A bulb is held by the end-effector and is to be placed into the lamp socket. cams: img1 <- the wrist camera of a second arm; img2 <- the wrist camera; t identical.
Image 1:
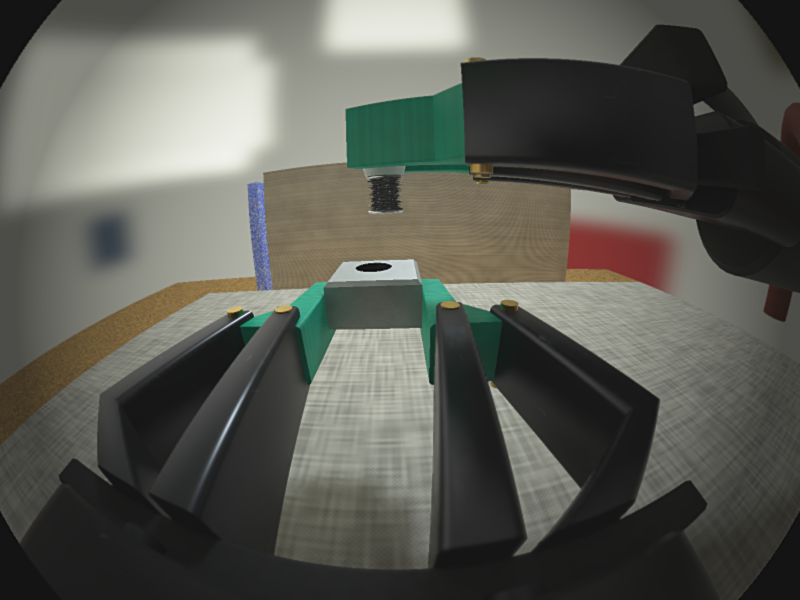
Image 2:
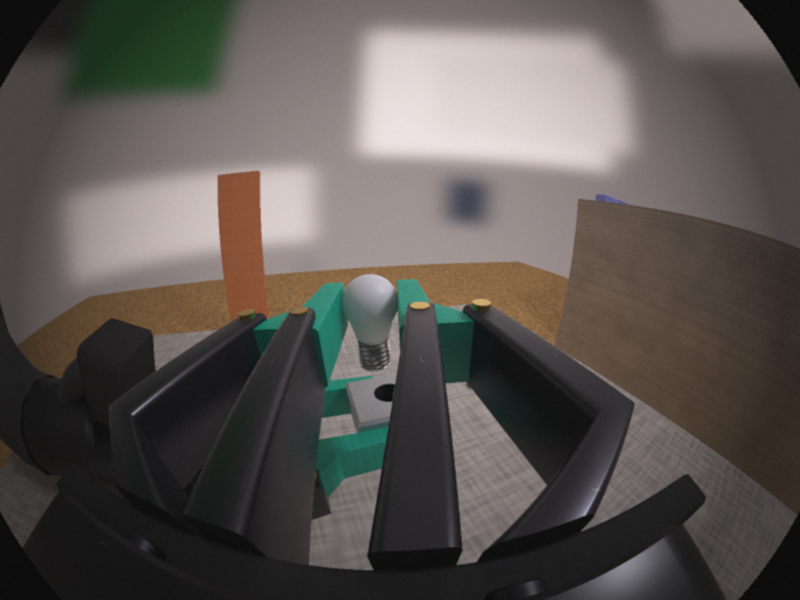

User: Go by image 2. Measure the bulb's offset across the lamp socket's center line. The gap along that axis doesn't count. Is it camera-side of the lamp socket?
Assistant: Yes.

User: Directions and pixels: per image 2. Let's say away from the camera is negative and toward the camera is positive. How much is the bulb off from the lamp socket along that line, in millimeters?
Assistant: +7 mm

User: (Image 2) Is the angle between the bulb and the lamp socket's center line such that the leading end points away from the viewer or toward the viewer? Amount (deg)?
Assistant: toward, 1°

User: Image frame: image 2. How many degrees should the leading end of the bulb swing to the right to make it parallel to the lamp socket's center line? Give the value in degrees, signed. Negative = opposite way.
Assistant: 0

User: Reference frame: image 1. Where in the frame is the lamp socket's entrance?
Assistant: (373, 267)

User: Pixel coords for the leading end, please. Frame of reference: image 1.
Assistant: (386, 212)

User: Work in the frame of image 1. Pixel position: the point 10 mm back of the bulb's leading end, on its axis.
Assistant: (384, 182)

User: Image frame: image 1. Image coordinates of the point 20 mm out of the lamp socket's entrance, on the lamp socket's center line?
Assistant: (370, 211)

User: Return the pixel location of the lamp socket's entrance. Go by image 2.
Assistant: (388, 392)

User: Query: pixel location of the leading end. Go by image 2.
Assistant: (375, 363)

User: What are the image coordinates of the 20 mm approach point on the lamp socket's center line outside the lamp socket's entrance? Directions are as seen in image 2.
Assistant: (385, 353)

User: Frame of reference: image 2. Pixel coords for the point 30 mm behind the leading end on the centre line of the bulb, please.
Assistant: (369, 288)

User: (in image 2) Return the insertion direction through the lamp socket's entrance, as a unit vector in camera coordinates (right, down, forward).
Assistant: [0.04, 0.94, 0.34]

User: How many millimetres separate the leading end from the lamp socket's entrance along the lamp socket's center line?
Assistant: 20 mm

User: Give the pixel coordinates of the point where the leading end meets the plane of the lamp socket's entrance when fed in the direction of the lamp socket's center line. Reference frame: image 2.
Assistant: (378, 402)

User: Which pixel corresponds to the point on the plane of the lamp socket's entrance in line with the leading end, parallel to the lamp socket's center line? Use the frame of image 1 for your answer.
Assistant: (388, 271)
